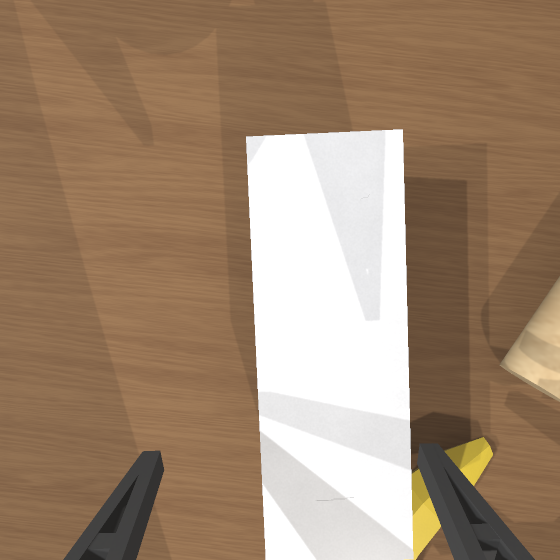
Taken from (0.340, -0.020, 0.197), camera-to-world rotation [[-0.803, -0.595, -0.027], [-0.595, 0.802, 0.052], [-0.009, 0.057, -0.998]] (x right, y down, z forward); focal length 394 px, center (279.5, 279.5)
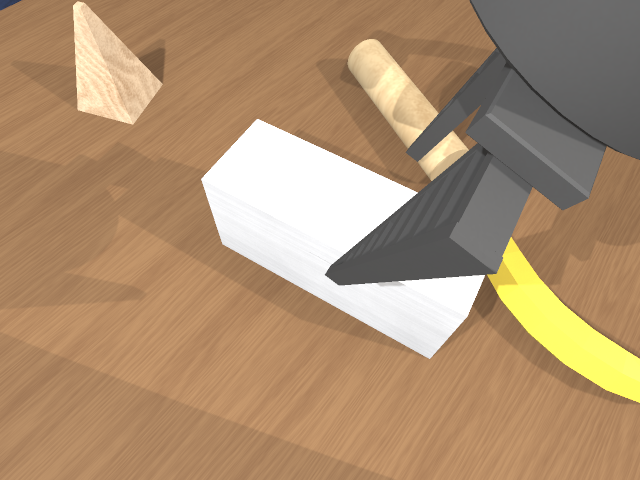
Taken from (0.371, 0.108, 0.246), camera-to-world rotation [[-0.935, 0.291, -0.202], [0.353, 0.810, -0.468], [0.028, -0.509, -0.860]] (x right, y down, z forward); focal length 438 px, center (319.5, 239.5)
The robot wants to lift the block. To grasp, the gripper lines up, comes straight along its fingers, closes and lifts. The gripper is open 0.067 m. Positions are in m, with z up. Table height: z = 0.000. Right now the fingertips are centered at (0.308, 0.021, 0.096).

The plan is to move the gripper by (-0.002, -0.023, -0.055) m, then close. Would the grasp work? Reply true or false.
true

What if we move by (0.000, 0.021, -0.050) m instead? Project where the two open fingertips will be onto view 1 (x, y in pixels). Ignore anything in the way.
(169, 436) and (340, 432)

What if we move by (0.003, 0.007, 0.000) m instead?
(138, 475) and (393, 468)
